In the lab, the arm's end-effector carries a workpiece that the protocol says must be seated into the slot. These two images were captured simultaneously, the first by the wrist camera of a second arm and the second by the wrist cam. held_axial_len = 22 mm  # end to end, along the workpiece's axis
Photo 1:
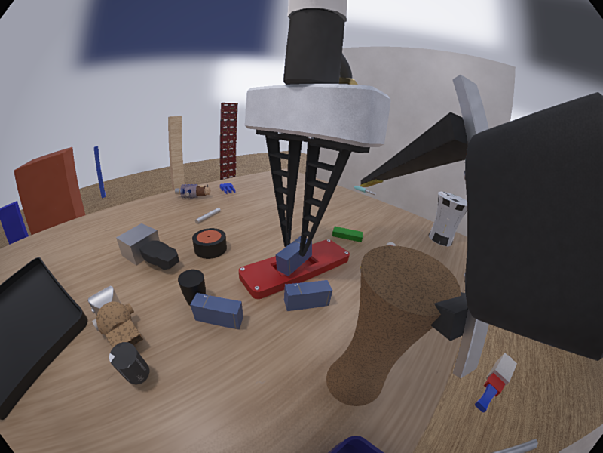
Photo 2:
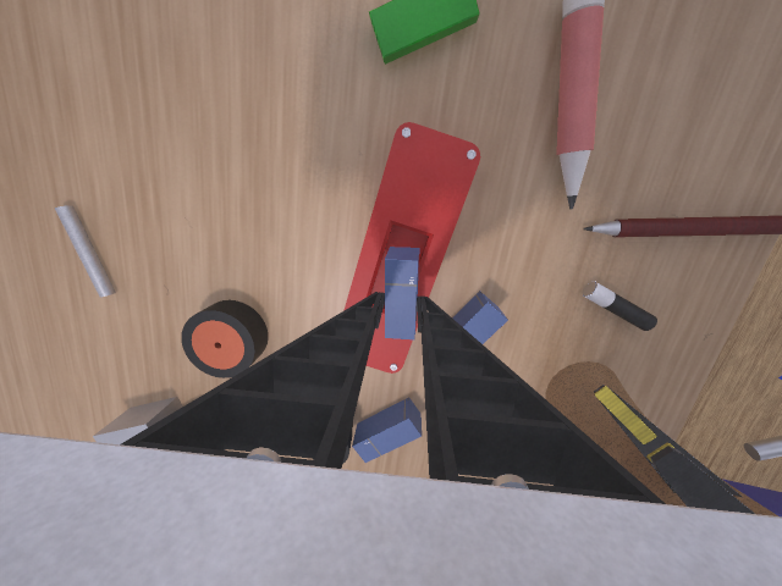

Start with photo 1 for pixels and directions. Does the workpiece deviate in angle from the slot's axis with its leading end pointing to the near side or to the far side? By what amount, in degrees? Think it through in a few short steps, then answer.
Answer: If it were straight, the workpiece would be seen about 53° from end-on
It's seen about 50° from end-on
Its tail end leans 53 - 50 = 3° to the near side, so its leading end points to the far side
So: far side, 3°

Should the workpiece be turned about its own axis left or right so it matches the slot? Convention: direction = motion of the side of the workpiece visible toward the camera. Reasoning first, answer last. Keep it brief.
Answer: Across its leading end, its midline runs from [289, 260] to [300, 265]
Matched to the slot, that would run from [291, 259] to [299, 266]
So it's rolled about 17° right
So: left

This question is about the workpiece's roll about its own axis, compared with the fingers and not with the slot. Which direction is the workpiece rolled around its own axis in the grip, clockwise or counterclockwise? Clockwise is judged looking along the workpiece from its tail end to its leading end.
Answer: counterclockwise

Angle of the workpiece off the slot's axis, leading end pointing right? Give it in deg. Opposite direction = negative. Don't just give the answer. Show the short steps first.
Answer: Leading end at [295, 262]
20 mm back along its center line: [294, 248]
If it were straight, that would be at [296, 248]
The difference has a component of 2.0 px left
At about 0.91 px/mm, that's 2.0 / 0.91 = 2.2 mm
Its tail end leans asin(2.2 / 20) = 6° that way, so its leading end points right
So: 6

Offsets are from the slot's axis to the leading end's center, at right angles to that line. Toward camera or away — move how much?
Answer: 7.3 mm away from the camera.
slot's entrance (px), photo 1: [295, 263]
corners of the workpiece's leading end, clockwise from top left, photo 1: [277, 270], [301, 250], [311, 255], [288, 276]
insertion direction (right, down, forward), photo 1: [-0.09, 0.88, 0.46]
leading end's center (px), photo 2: [403, 284]
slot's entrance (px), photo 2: [397, 272]
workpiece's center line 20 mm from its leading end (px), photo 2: [400, 299]
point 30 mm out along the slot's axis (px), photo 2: [394, 286]
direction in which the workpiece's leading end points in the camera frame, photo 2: [0.12, -0.40, 0.91]
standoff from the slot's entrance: 5.8 mm
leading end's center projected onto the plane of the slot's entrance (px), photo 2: [404, 282]
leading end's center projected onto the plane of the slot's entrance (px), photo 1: [294, 266]

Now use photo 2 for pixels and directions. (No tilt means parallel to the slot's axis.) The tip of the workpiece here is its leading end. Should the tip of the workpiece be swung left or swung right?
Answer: It should be swung left.
